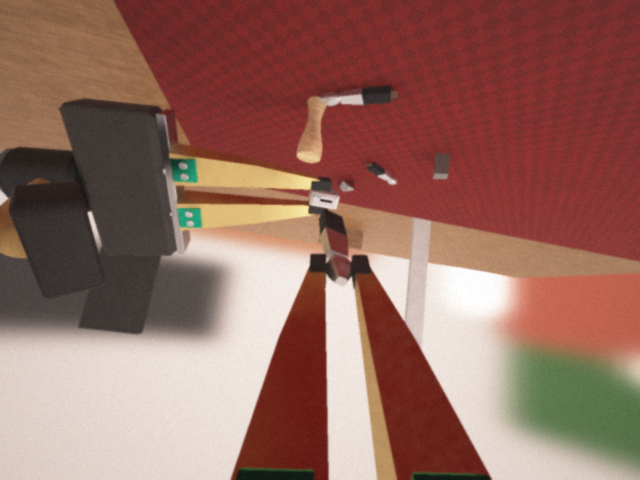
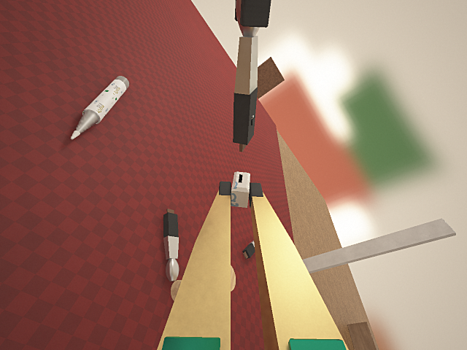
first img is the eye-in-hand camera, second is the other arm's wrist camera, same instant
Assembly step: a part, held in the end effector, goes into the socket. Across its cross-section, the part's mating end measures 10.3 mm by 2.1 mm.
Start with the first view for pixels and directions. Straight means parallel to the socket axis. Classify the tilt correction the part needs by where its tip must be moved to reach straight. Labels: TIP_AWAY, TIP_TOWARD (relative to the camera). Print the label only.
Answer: TIP_TOWARD
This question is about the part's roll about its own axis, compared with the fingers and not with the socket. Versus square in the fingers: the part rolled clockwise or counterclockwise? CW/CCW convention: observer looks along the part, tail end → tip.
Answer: clockwise
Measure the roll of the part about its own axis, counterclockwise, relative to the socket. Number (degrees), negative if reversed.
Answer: -14
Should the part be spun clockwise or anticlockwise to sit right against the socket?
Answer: anticlockwise
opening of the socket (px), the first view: (326, 201)
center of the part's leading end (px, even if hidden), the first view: (329, 213)
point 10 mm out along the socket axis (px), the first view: (327, 206)
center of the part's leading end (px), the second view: (243, 148)
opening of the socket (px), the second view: (240, 178)
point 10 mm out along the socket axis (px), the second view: (241, 166)
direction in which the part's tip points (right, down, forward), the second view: [-0.02, 0.80, 0.60]
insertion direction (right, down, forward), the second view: [-0.05, 0.83, 0.55]
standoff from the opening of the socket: 24.3 mm
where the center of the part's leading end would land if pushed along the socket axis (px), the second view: (240, 178)
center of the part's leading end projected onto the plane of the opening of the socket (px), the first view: (326, 200)
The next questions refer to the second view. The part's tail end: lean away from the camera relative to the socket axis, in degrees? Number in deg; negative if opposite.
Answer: -4
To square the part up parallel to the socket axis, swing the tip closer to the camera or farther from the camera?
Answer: closer
